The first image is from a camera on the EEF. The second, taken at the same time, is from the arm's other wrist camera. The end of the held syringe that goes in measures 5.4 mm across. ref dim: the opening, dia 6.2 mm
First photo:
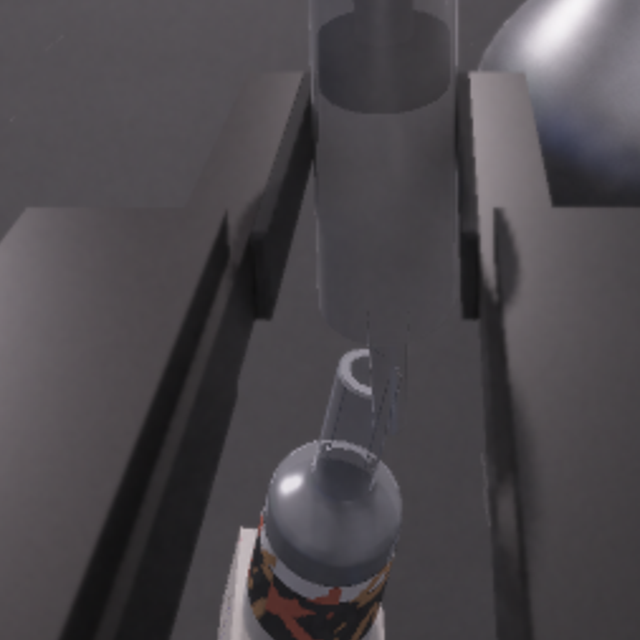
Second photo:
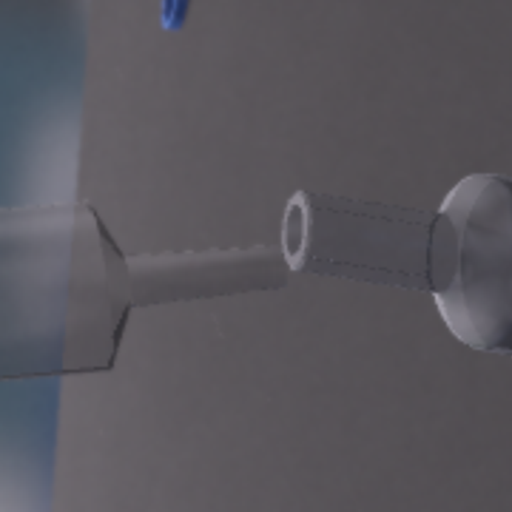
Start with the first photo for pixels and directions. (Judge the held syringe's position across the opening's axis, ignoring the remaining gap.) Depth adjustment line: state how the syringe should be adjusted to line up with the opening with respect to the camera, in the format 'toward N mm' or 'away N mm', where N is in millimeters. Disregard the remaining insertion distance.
away 15 mm
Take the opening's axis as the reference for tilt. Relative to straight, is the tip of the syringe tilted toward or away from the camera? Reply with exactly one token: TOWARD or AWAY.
AWAY
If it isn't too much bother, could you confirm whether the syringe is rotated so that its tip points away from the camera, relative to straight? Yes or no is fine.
Yes
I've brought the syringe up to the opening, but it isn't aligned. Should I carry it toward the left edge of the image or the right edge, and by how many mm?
The left edge, 4 mm
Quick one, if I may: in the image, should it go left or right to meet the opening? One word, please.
left
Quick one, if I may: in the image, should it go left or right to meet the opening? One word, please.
left
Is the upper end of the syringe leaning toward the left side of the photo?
Yes
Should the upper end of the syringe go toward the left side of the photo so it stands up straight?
No
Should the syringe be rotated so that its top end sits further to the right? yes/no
yes
